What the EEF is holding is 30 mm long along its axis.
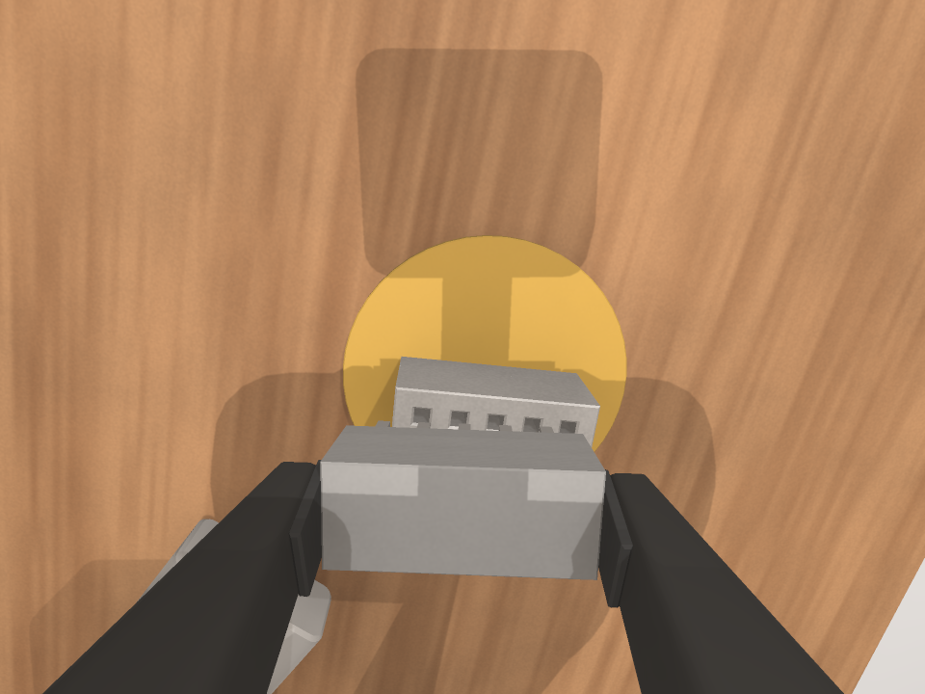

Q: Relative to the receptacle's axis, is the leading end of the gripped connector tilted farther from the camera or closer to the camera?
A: farther
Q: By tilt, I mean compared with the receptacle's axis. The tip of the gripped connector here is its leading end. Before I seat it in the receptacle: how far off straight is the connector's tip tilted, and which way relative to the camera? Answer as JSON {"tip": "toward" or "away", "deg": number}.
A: {"tip": "away", "deg": 8}
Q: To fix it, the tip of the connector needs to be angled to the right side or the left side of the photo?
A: It needs to be angled to the left side.
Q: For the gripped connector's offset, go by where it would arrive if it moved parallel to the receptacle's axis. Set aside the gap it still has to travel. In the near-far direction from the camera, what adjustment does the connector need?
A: Move it farther from the camera.
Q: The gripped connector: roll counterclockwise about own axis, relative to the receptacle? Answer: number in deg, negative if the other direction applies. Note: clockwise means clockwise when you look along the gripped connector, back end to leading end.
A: 5
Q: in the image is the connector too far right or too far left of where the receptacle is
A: too far left
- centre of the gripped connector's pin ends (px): [463, 448]
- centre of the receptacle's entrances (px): [493, 440]
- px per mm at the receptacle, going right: 4.6
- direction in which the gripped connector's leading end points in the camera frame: [0.02, -0.17, 0.98]
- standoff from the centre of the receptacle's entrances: 8.8 mm
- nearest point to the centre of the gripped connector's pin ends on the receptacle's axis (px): [497, 460]
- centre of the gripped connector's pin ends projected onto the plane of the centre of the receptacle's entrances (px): [461, 429]
